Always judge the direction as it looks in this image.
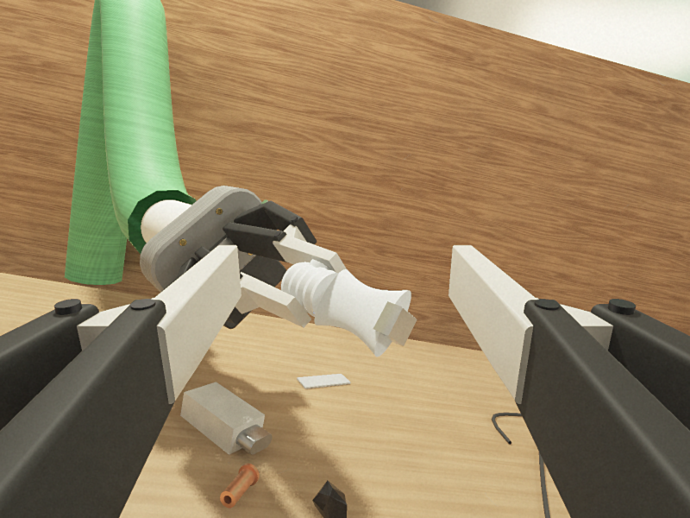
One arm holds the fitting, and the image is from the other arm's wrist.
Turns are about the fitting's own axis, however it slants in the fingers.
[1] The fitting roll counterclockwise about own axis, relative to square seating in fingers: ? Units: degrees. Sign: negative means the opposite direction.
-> +16.5
